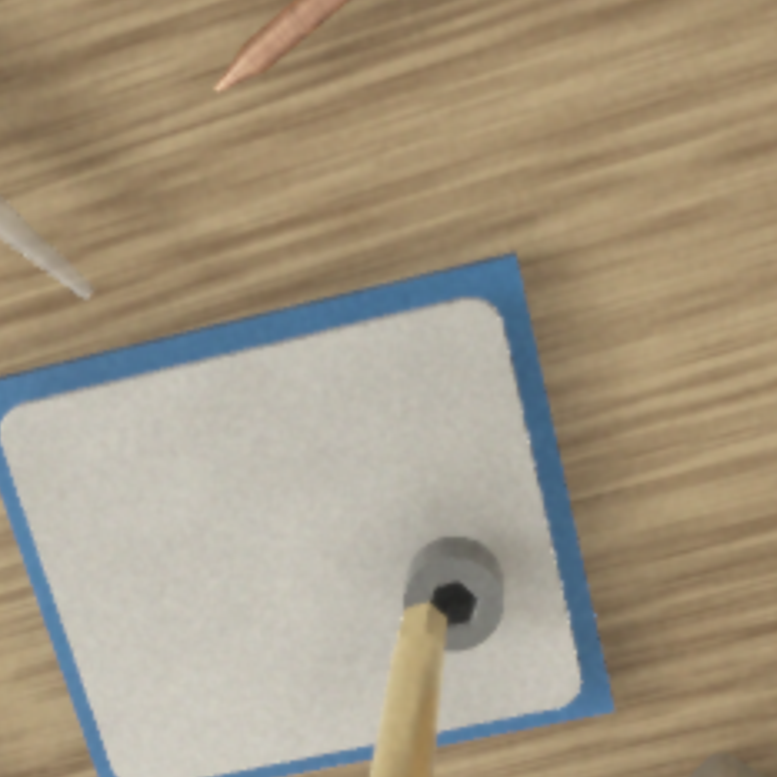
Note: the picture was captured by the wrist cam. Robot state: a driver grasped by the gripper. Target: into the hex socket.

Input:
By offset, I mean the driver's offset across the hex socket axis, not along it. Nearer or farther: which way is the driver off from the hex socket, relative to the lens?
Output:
Nearer
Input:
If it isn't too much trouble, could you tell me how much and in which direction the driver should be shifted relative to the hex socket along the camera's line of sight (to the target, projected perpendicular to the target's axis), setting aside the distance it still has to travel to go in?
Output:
0.8 mm away from the camera
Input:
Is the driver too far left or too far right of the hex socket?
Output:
left
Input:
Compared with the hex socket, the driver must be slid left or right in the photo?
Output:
Right
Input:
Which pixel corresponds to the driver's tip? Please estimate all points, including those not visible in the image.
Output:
(423, 624)
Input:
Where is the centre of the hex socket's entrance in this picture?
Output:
(453, 605)
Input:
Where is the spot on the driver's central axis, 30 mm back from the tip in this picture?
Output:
(407, 733)
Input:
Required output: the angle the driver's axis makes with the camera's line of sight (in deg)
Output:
21°
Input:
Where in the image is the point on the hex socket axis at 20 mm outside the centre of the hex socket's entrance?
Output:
(448, 672)
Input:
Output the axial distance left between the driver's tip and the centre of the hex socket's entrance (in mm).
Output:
8.7 mm
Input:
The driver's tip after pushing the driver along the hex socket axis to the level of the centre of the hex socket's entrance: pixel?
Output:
(426, 596)
